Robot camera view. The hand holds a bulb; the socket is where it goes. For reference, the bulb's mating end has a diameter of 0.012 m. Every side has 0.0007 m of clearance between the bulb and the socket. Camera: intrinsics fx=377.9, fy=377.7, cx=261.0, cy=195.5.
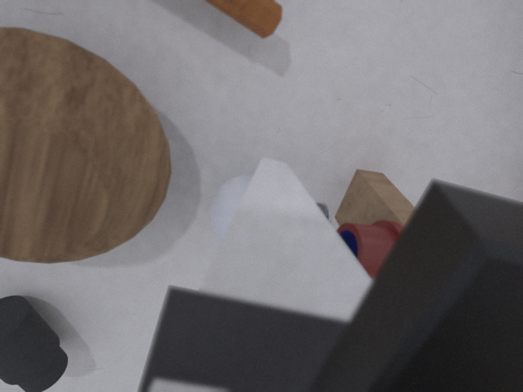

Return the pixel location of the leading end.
[322, 220]

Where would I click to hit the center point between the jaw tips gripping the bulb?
[258, 206]

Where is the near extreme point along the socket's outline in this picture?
[358, 253]

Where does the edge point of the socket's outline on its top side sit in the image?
[347, 229]

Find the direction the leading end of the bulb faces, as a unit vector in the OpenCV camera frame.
[0.94, 0.11, 0.32]

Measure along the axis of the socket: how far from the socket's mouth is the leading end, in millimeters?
3 mm

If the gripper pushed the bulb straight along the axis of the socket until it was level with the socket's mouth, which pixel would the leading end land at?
[330, 221]

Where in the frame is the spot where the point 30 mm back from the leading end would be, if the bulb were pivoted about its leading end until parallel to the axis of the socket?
[237, 212]

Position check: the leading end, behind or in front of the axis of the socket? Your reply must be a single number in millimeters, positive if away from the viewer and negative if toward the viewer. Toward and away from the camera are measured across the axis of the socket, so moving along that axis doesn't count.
+11

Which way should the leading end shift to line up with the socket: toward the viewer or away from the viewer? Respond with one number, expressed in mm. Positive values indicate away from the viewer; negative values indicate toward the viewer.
-11

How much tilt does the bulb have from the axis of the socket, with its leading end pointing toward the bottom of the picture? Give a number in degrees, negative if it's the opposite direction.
0

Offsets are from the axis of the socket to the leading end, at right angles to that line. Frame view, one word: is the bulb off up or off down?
up
